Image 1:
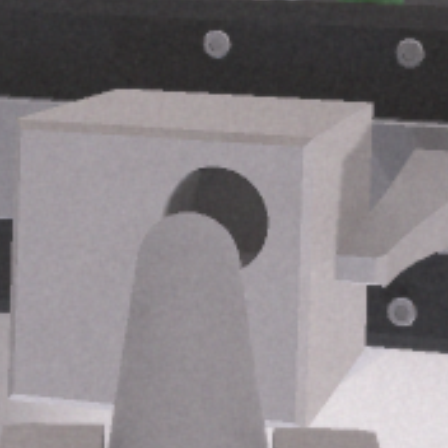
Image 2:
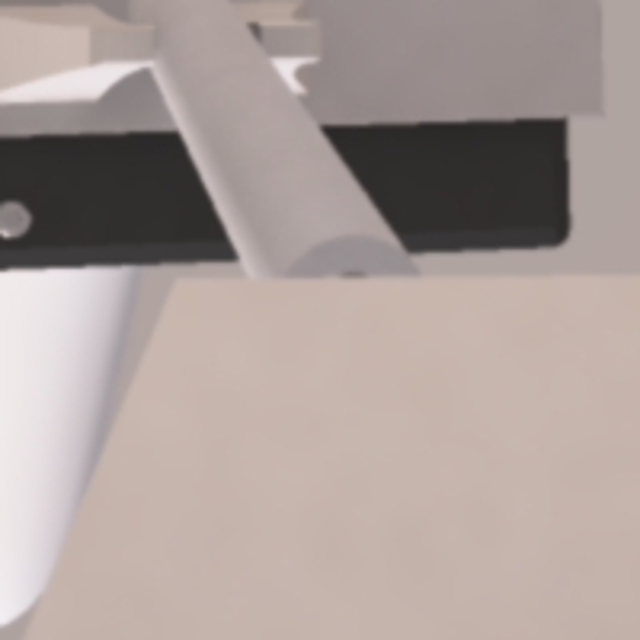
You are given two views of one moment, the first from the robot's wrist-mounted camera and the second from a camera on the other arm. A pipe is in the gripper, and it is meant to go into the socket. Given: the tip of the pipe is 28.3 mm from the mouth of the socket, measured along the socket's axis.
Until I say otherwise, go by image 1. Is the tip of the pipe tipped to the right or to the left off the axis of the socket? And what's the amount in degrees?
13 degrees left
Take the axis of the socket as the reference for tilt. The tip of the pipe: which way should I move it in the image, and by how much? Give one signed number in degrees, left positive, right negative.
-13°
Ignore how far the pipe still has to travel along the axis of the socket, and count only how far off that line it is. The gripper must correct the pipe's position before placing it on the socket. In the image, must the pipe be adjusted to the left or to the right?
To the left
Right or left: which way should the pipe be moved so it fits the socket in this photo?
left
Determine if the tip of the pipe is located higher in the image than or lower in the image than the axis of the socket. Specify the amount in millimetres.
0.5 mm lower
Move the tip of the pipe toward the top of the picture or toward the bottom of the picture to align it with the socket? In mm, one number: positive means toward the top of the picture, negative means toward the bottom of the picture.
0.5
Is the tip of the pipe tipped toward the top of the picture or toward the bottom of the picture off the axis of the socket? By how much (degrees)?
0 degrees
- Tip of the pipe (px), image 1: x=188, y=263
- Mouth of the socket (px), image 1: x=214, y=220
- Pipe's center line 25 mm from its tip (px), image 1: x=188, y=307
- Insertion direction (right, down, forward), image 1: [0.30, 0.00, 0.96]
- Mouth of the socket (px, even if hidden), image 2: x=380, y=447
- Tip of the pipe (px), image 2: x=351, y=310
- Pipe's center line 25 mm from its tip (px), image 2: x=297, y=217
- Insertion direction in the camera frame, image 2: [-0.05, 0.18, -0.98]
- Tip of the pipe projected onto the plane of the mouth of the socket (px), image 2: x=325, y=454
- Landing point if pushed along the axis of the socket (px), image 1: x=241, y=226
